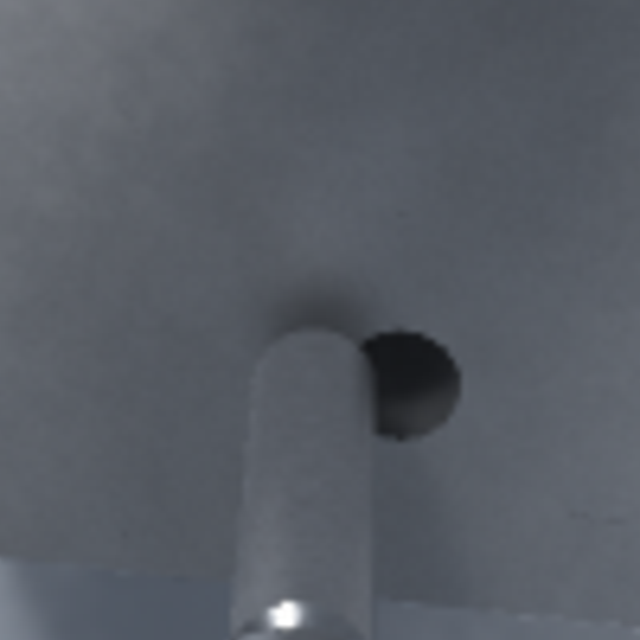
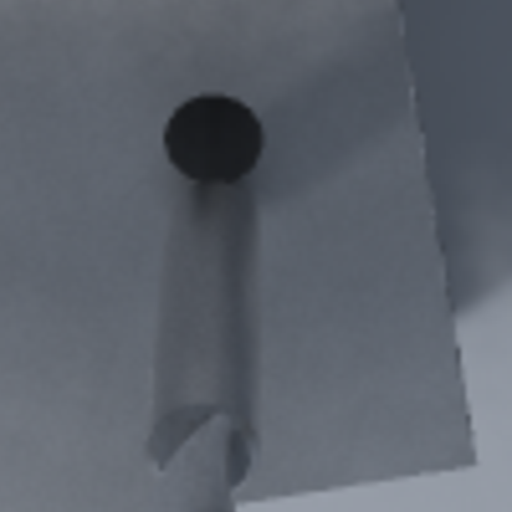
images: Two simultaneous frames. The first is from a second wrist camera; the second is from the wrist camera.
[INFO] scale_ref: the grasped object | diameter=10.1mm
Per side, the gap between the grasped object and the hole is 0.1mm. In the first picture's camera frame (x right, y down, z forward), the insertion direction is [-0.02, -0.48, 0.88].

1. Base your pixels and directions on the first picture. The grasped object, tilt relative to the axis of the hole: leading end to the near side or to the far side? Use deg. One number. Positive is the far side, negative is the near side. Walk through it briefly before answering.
Leading end at (315, 378)
30 mm back along its center line: (305, 557)
If it were straight, that would be at (305, 557)
The difference has a component of 0.6 px to the far side
At about 11.79 px/mm, that's 0.6 / 11.79 = 0.1 mm
Its tail end leans asin(0.1 / 30) = 0° that way
So: 0
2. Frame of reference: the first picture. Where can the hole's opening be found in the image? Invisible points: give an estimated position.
(400, 386)
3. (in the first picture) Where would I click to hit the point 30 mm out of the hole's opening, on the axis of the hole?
(401, 561)
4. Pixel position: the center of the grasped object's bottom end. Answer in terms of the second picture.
(212, 220)
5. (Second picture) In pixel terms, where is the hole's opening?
(213, 139)
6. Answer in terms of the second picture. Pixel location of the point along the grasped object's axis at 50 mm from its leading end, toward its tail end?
(202, 482)
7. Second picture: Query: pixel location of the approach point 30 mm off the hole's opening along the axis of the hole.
(208, 274)
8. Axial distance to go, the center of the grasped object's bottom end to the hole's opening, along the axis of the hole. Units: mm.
3.8 mm
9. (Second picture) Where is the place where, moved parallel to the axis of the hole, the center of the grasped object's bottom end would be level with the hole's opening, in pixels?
(213, 204)
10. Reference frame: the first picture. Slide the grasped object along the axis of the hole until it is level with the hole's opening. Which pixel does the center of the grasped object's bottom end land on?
(316, 359)
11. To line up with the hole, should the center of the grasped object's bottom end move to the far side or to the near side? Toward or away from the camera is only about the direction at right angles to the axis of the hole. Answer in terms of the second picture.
Near side
